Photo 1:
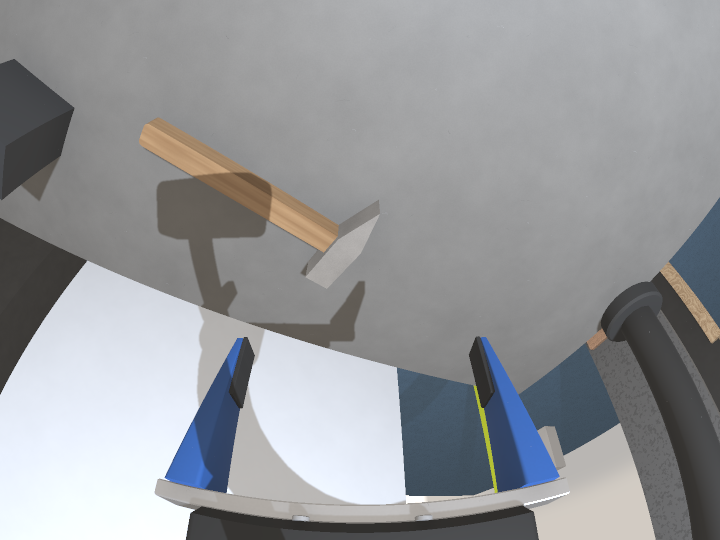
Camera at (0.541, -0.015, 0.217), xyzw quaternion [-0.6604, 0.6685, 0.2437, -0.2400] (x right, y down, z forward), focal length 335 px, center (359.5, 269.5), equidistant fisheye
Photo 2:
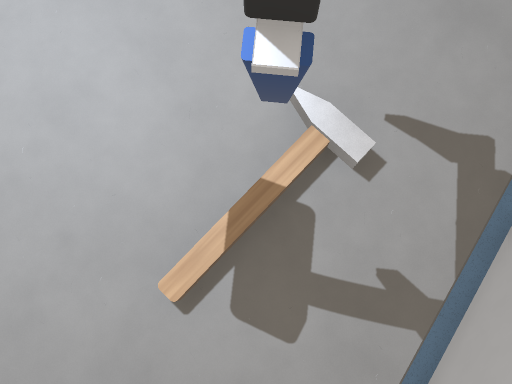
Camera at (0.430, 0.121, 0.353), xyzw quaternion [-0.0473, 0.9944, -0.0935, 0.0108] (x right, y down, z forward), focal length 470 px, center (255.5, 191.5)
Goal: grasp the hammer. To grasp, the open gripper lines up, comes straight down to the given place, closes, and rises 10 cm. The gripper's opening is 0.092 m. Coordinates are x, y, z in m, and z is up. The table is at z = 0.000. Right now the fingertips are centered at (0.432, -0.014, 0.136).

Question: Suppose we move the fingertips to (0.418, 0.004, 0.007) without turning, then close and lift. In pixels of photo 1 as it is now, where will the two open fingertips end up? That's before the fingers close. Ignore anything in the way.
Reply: (274, 216) and (398, 214)

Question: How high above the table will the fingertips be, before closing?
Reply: 0.007 m

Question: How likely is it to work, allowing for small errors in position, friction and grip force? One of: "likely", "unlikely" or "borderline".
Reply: unlikely

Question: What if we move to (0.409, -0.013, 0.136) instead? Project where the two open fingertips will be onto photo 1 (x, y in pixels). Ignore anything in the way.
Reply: (261, 375) and (458, 374)

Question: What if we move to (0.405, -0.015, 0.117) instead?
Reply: (274, 348) and (453, 347)
